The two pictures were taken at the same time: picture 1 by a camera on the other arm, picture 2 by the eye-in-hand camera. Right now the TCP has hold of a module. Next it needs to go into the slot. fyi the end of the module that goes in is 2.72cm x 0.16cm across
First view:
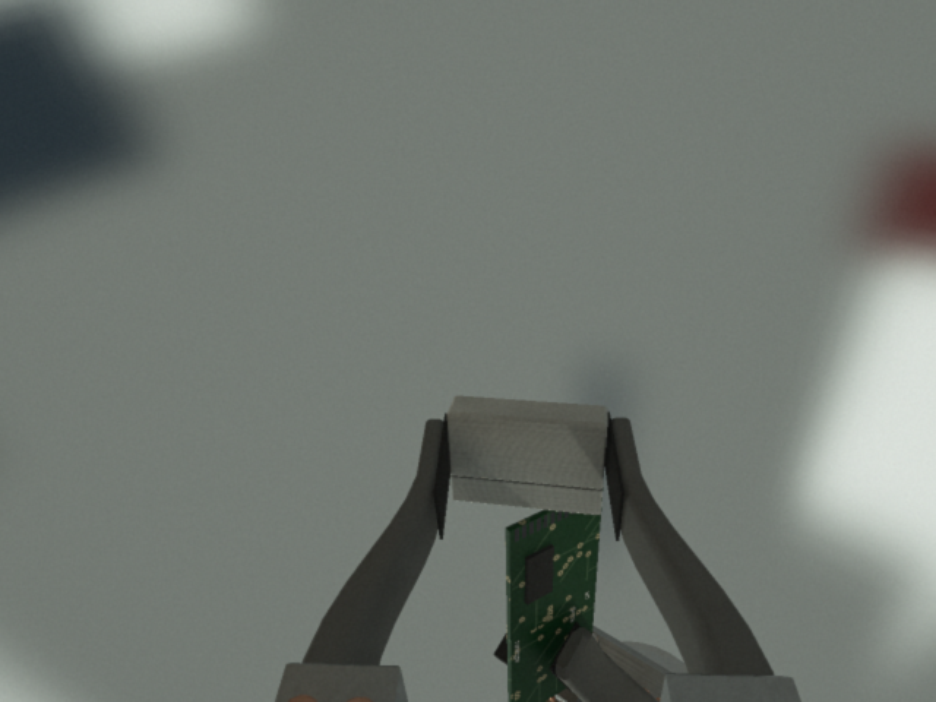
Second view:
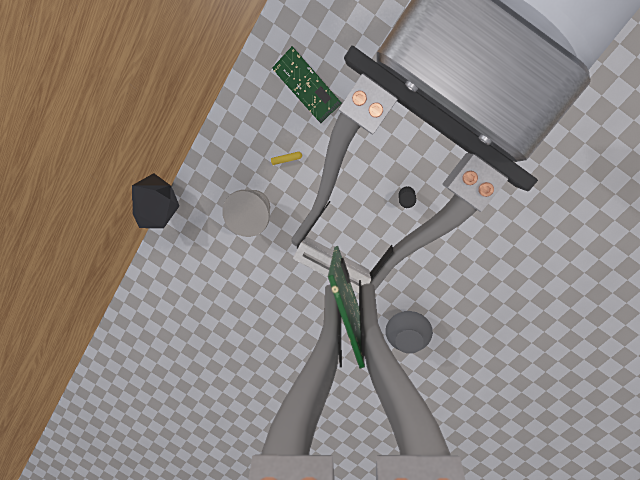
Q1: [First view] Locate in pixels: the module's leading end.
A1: (556, 505)
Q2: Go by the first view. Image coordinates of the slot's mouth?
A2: (526, 497)
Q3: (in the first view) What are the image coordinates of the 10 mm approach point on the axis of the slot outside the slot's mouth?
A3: (526, 530)
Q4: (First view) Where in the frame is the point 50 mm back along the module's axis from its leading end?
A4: (551, 654)
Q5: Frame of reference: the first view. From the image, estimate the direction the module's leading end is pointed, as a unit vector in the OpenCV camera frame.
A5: [-0.04, -0.89, -0.46]
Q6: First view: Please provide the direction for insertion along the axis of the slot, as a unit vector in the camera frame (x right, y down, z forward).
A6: [-0.04, -0.88, -0.47]
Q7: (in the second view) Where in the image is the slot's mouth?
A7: (331, 269)
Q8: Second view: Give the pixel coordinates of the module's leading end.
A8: (346, 276)
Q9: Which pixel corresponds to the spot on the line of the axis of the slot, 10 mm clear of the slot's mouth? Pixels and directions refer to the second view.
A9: (330, 273)
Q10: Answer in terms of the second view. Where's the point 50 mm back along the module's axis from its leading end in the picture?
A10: (346, 306)
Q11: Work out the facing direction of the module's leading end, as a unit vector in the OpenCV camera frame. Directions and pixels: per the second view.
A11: [0.06, -0.13, 0.99]
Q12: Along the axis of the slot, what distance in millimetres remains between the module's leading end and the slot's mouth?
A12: 1.3 mm
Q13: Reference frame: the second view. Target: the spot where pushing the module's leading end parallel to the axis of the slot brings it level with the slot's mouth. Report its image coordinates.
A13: (346, 275)
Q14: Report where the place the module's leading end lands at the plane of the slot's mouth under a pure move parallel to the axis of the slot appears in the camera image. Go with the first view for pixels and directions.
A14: (556, 501)
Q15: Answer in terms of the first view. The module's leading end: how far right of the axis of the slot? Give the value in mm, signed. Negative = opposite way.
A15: 6.7
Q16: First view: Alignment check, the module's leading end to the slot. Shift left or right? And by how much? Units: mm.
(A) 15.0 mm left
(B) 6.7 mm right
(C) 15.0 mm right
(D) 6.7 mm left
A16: D
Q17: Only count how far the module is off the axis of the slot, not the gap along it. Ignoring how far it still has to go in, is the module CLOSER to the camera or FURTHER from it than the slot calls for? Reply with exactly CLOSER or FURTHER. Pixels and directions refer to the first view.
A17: CLOSER
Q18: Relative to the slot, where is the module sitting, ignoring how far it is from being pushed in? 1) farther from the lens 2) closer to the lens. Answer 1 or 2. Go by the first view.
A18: 2
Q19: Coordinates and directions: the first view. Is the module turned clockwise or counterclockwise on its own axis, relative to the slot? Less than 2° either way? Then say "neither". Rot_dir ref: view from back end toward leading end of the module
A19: clockwise
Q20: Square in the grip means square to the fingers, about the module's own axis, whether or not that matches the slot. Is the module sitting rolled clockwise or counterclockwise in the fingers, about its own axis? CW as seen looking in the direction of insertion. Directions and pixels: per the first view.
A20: counterclockwise
